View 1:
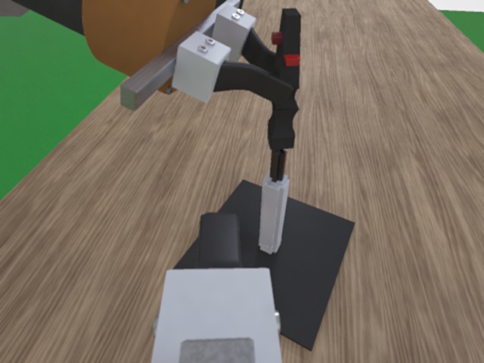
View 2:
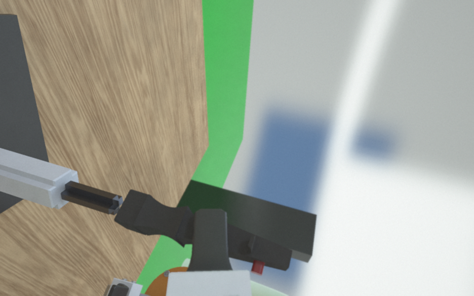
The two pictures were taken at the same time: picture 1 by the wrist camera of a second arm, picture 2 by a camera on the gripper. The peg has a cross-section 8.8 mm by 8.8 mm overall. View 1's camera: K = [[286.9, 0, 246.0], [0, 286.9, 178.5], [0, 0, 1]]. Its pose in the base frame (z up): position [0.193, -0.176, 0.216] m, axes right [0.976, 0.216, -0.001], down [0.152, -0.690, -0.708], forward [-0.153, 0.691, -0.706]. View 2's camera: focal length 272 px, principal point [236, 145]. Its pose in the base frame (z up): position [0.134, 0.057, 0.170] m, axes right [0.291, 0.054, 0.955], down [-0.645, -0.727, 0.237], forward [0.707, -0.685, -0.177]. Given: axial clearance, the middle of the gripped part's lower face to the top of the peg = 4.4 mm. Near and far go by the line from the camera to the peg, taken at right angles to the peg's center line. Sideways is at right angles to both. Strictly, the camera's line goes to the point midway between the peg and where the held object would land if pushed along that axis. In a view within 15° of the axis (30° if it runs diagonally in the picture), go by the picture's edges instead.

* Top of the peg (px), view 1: [279, 148]
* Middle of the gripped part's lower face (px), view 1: [280, 142]
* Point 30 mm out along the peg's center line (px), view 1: [284, 102]
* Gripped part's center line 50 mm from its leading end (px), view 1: [287, 54]
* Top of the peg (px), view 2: [119, 206]
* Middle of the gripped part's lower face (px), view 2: [128, 209]
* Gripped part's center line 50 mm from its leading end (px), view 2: [243, 246]
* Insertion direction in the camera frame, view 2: [-0.96, -0.24, 0.18]
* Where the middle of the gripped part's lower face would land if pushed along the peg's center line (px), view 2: [119, 206]
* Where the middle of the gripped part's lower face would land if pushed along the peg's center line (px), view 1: [279, 148]
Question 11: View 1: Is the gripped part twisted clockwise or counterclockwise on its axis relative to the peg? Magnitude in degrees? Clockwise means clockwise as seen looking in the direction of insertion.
Counterclockwise, 33°
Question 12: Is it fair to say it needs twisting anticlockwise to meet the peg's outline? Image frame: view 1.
No
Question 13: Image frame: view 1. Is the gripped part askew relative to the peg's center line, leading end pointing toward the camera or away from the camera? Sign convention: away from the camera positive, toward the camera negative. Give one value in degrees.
-1
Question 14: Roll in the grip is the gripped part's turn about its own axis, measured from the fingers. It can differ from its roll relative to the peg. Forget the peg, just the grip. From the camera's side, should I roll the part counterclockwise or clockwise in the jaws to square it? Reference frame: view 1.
clockwise
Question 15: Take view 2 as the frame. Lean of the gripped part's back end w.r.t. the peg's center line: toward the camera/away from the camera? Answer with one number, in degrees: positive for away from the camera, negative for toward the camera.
-1
